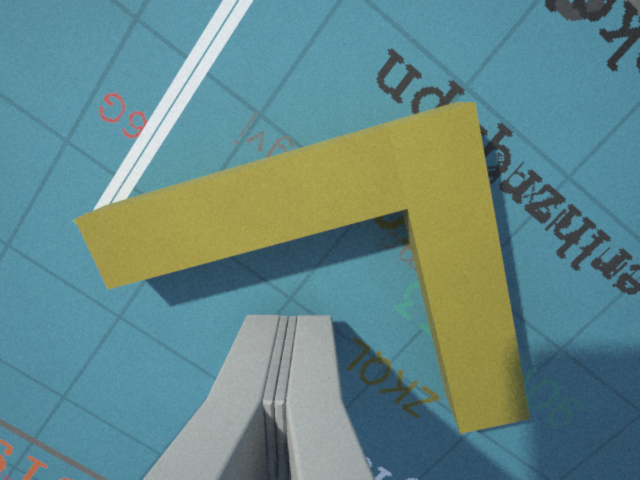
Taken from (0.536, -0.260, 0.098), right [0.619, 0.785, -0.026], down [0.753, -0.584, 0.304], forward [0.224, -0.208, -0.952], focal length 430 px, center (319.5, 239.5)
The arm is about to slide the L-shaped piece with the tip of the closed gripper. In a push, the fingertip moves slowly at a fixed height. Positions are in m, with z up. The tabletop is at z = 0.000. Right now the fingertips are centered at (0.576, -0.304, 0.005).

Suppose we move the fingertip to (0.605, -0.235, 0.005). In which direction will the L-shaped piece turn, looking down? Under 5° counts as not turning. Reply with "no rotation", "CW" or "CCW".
CCW

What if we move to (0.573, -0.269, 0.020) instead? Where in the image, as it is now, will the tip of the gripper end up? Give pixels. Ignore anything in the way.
(410, 289)
